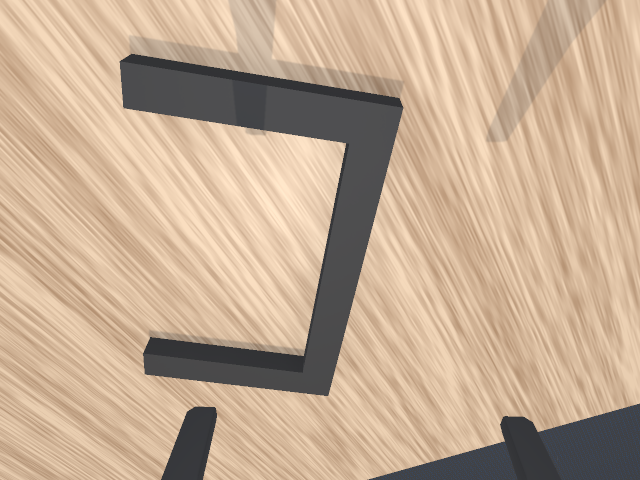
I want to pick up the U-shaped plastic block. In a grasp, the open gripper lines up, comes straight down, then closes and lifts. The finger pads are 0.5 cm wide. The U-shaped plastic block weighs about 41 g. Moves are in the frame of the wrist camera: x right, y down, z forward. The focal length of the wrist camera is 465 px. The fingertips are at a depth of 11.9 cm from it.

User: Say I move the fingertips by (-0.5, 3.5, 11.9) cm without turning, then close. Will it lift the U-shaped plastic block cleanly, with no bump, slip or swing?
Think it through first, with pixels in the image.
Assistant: Open fingertips: (258, 394) and (401, 398)
Their height above the table: 0.5 cm
Way in: clear.
Between the pads: nothing. They close 0.5 cm to the side of it.
Answer: No

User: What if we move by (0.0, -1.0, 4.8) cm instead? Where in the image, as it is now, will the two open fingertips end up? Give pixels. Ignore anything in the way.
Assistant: (246, 336) and (449, 342)

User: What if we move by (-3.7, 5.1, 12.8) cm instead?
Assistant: (201, 419) and (338, 423)

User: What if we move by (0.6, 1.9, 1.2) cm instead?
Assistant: (246, 464) and (505, 472)
